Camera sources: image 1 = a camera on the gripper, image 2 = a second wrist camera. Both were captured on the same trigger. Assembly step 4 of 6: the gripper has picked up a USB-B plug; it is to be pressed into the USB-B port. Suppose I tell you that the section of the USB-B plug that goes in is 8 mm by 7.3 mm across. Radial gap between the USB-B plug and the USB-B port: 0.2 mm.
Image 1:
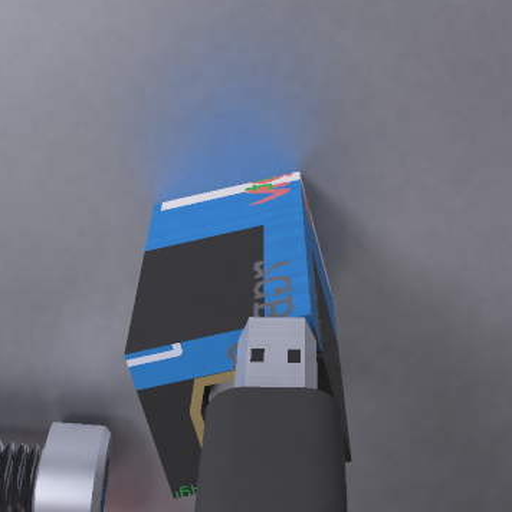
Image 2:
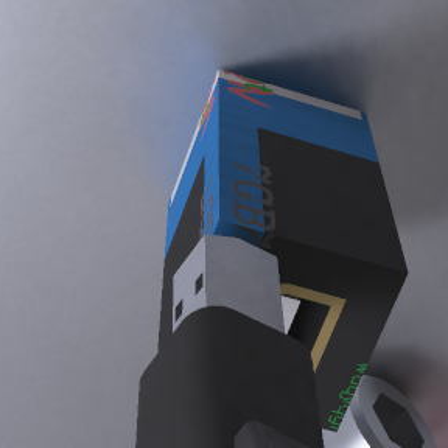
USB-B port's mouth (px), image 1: (240, 409)
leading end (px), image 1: (277, 345)
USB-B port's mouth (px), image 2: (279, 329)
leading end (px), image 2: (221, 269)
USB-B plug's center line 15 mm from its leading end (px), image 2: (226, 398)
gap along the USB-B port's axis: 1.6 mm
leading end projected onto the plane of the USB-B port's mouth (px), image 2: (221, 258)
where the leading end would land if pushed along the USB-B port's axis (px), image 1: (277, 335)

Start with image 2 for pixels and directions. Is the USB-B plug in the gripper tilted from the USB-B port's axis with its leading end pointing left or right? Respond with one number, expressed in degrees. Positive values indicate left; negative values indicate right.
1.0

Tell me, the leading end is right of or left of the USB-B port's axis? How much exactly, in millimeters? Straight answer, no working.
left, 5.4 mm

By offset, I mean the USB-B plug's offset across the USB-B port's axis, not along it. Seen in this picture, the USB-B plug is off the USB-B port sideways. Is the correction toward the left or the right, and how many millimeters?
Toward the right, 5.4 mm

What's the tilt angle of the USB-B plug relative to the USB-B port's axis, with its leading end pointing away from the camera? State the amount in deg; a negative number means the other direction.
-3.5

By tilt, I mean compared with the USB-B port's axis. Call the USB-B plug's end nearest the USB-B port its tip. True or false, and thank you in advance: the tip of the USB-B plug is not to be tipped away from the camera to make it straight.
False

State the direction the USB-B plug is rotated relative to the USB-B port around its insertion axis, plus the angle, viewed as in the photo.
clockwise, 13.4°

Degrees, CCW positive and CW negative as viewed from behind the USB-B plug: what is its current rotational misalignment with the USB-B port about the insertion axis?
-13.4°

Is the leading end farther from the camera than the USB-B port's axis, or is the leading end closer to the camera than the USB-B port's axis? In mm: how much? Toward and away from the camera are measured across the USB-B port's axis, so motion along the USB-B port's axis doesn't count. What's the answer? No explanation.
closer, 8.6 mm
